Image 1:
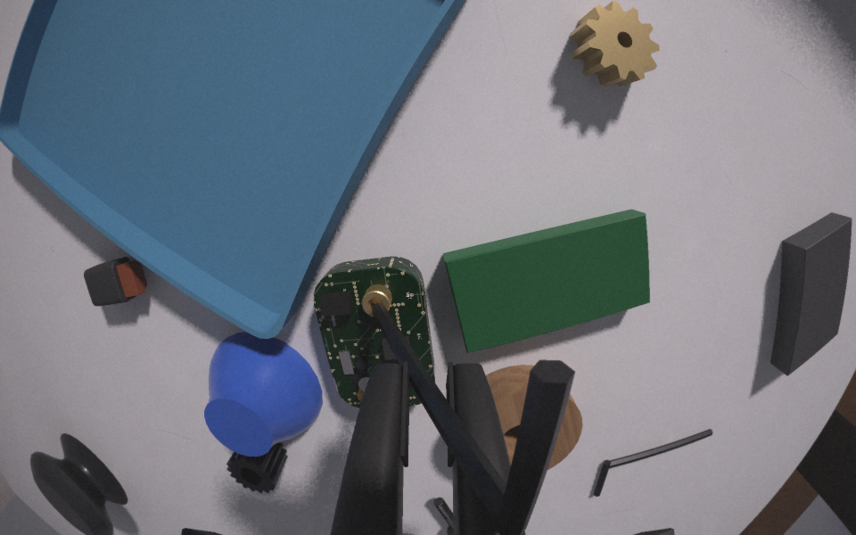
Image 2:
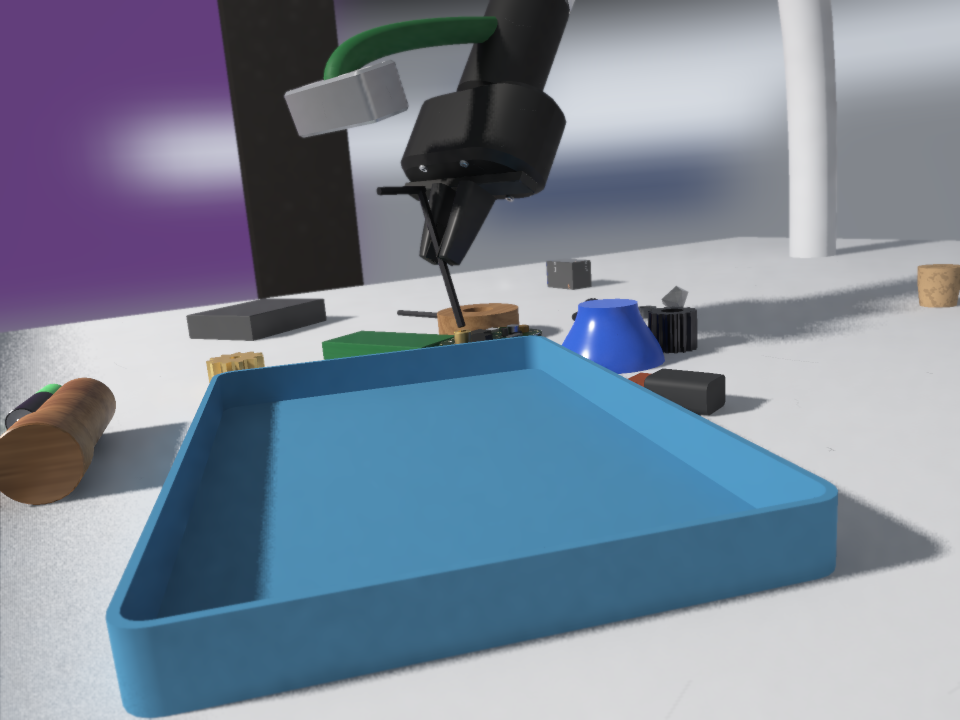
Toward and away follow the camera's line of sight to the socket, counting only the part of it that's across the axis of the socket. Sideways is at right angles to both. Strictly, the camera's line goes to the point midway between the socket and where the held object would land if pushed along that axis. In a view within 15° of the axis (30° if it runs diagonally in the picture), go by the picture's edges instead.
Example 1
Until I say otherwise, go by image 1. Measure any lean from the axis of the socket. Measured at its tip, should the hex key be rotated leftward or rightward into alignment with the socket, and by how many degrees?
Rightward, 20°
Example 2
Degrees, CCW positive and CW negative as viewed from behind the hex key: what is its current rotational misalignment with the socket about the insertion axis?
-7°
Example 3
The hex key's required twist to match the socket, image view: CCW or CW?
CCW
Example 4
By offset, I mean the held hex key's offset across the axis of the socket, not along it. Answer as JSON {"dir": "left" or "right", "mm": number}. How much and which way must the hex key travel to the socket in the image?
{"dir": "left", "mm": 1.1}
